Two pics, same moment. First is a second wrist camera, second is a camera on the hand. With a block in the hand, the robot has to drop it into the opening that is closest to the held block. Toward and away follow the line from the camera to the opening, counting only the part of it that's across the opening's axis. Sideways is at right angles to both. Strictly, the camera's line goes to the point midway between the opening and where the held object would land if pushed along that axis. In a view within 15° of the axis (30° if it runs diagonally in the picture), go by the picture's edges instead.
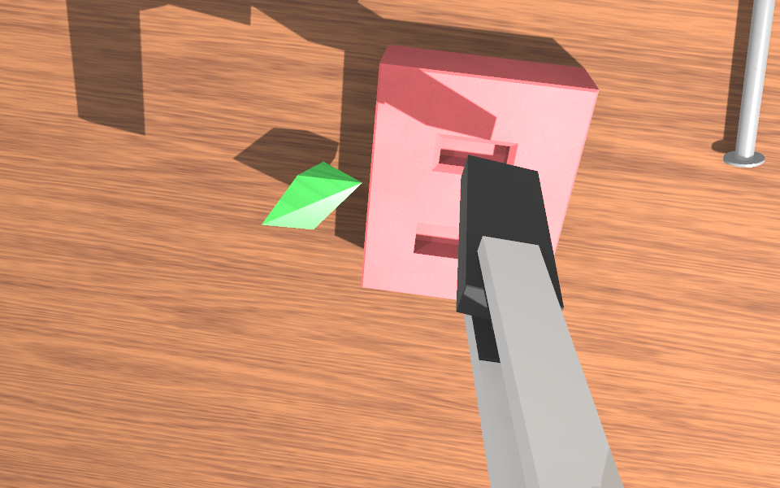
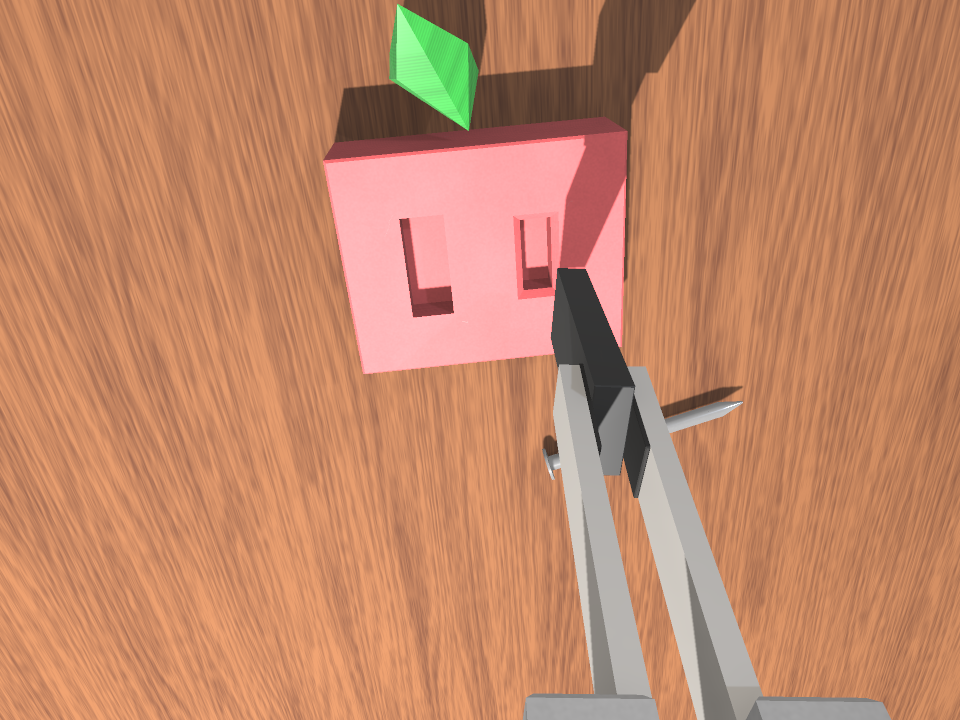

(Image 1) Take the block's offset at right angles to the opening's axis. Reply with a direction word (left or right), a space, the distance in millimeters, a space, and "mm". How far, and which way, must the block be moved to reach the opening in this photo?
left 6.9 mm

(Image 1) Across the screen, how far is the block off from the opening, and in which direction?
6.9 mm to the right

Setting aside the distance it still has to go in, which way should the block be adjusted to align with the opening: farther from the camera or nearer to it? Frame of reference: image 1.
Farther

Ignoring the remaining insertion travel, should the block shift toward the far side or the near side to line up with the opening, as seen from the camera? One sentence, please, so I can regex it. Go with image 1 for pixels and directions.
It should shift toward the far side.

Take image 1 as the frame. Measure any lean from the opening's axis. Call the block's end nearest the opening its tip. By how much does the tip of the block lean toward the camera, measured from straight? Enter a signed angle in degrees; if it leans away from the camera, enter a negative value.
3.5°

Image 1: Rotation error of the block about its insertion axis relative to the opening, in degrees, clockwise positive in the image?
+6.5

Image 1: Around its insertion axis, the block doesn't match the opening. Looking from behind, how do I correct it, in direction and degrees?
Counter-clockwise by 6.5°

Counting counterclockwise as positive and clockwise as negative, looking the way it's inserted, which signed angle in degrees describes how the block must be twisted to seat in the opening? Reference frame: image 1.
6.5°
